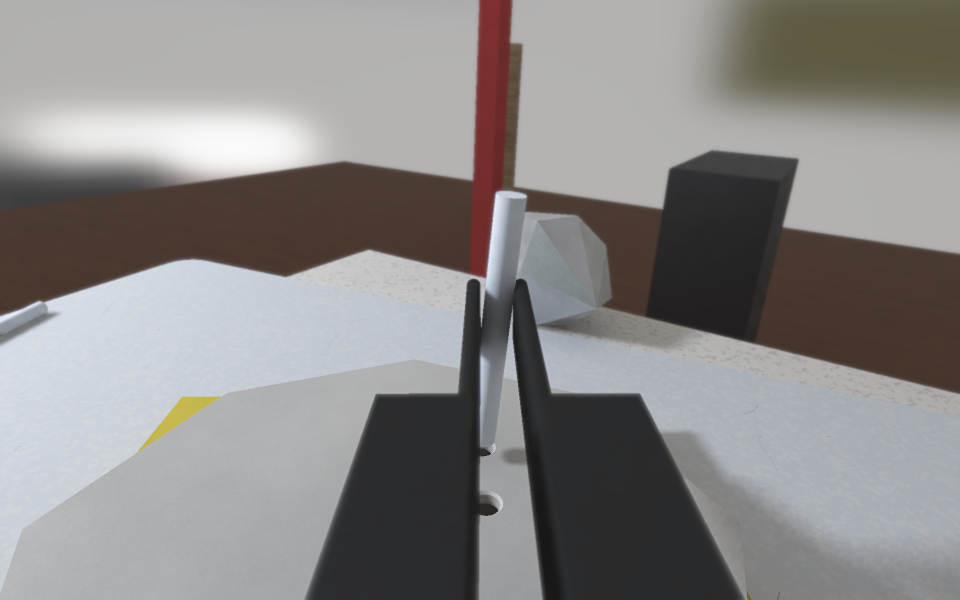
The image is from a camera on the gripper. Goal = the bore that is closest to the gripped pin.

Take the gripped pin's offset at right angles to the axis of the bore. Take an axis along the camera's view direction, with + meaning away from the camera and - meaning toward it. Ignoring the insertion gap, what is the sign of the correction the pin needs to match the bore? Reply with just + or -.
+

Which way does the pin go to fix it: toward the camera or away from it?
Away from the camera, 3.9 mm.

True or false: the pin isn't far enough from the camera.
True

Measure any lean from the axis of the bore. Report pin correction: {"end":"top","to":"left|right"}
{"end":"top","to":"left"}

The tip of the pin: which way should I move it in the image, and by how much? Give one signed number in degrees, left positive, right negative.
-3°
